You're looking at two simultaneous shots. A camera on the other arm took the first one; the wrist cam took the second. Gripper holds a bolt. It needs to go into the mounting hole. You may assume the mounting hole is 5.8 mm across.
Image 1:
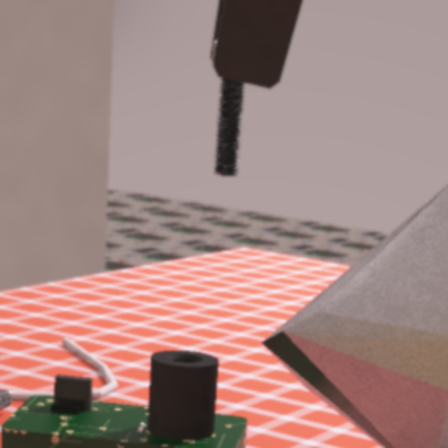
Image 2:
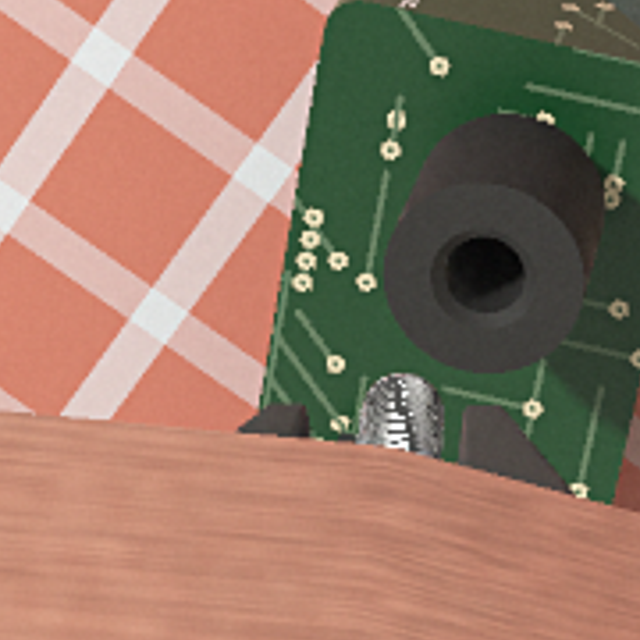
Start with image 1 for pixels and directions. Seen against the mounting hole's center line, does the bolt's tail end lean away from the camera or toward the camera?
toward

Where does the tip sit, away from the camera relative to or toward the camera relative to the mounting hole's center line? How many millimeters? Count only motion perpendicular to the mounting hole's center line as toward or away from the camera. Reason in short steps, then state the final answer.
Image 1: tip at (225,174), mounting hole at (185,358)
Image 2: tip at (403,410), mounting hole at (483,279)
Let g be the gap along the axis, d the offset away from image 1's camera, and s the offset to the right in image 1
s ≈ 5.9 mm
In image 1 it looks 36.5 mm out along the axis: 0.97 g + 0.23 d = 36.5
In image 2 it looks -1.8 mm across the axis (right is positive): -0.96 d - 0.26 s = -1.8
Solving: g = 37.6 mm, d = 0.3 mm
So: 0.3 mm away
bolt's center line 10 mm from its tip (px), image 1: (229,122)
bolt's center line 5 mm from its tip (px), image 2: (399,444)
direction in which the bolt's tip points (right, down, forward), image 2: [0.01, -0.44, 0.90]
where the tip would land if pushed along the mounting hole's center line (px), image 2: (484,200)
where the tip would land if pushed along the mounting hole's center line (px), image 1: (213,359)
